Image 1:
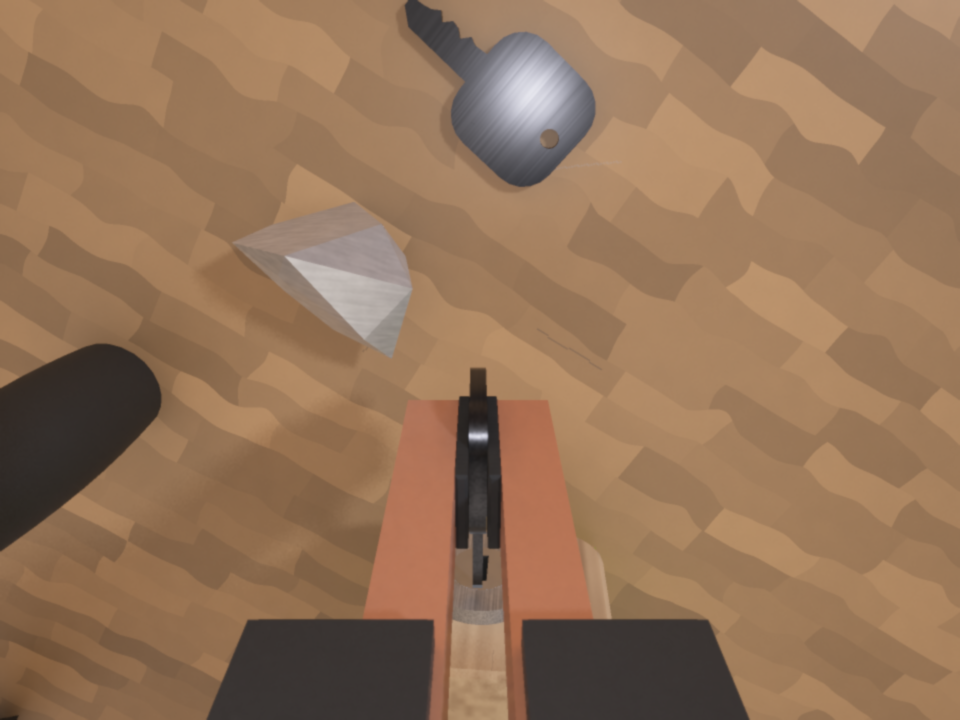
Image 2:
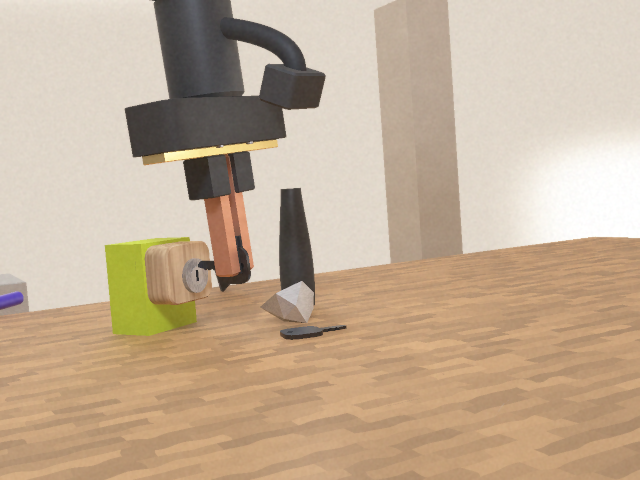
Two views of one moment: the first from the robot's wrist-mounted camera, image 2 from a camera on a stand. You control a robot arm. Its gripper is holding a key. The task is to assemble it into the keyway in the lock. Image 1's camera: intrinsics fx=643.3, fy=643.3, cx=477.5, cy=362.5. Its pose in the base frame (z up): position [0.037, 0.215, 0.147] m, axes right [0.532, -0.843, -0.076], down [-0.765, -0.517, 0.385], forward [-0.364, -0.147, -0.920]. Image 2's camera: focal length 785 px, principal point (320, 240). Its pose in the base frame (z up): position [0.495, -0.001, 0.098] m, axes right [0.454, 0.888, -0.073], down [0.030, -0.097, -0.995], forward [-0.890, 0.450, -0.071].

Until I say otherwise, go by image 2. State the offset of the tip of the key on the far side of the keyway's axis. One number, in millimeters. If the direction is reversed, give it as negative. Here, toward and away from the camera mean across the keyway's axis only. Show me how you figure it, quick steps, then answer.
Image 2: tip at (198, 265), keyway at (197, 275)
Image 1: tip at (477, 584), keyway at (481, 568)
Let g be the gap along the axis, d the offset away from image 2's camera, and s the offset downward in image 2
s ≈ -7.0 mm
In image 2 it looks 1.0 mm out along the axis: 0.77 g + 0.64 d + 0.01 s = 1.0
In image 1 it looks -0.8 mm across the axis (right is positive): -0.98 d + 0.19 s = -0.8
Solving: g = 1.8 mm, d = -0.5 mm
Final answer: -0.5

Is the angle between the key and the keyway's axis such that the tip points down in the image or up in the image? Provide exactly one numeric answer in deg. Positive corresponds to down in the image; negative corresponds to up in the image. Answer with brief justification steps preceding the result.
Tip at (198, 265)
30 mm back along its center line: (232, 265)
If it were straight, that would be at (232, 265)
The difference has a component of 0.0 px up in the image
At about 1.44 px/mm, that's 0.0 / 1.44 = 0.0 mm
Its back end leans asin(0.0 / 30) = 0° that way
Final answer: 0

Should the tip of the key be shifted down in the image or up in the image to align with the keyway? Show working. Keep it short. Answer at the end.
Tip at (198, 265), keyway at (197, 275)
Gap along the axis ≈ 1.9 mm
Pushed straight in, it lands at (196, 265)
Its miss has a component of 9.8 px up in the image
Scale that way ≈ 1.4 px/mm
Offset = 9.8 / 1.4 = 7.0 mm
Final answer: down

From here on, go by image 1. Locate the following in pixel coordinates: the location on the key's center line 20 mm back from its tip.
(477, 500)

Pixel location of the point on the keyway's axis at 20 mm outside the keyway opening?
(481, 487)

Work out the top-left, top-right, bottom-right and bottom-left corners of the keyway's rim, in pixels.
(476, 555), (488, 555), (486, 581), (473, 580)

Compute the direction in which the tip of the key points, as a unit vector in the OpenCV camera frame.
[0.00, 0.92, 0.39]

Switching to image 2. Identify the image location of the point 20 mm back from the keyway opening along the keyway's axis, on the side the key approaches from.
(219, 275)

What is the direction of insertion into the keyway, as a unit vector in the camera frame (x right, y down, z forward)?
[-0.86, 0.03, 0.52]

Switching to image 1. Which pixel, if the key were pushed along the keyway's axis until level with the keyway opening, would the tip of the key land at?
(477, 591)
